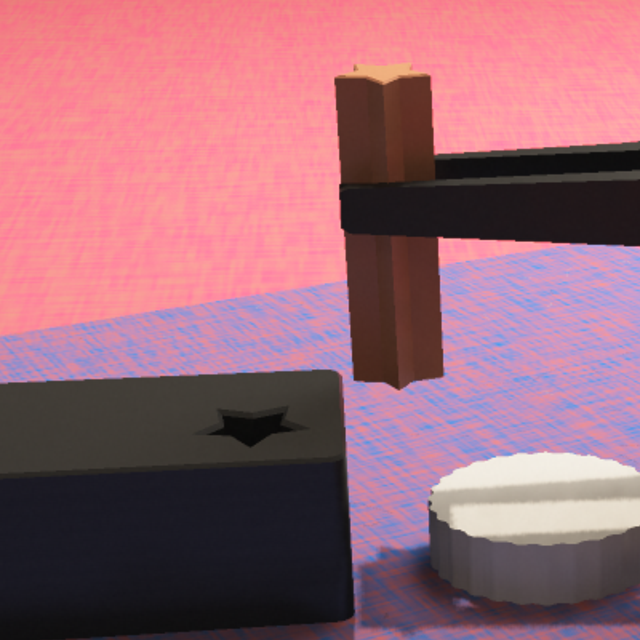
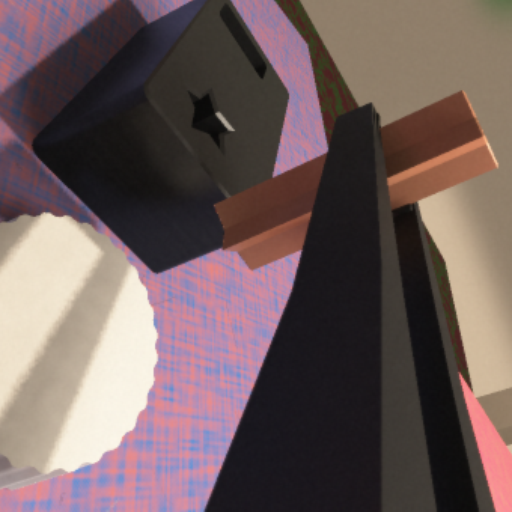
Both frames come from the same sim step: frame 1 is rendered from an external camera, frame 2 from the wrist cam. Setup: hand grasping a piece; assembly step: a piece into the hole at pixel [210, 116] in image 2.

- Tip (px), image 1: (398, 375)
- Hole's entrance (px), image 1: (251, 424)
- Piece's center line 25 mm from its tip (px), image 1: (393, 268)
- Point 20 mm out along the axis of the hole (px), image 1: (245, 335)
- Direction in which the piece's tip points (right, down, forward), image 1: [-0.01, 0.91, 0.41]
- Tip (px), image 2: (236, 233)
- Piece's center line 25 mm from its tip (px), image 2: (319, 197)
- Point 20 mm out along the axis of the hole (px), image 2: (268, 89)
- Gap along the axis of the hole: 2 mm
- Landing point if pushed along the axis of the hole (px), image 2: (228, 236)
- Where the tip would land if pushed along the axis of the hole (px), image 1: (399, 384)
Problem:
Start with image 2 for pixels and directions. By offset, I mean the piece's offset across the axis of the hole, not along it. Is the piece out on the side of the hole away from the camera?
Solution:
No
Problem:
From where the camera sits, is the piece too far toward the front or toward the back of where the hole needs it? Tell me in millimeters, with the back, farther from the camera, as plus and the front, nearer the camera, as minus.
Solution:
-20 mm
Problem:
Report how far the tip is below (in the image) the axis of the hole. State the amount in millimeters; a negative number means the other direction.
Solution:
33
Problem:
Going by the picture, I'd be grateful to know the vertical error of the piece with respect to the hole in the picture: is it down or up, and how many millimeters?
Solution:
Down, 33 mm
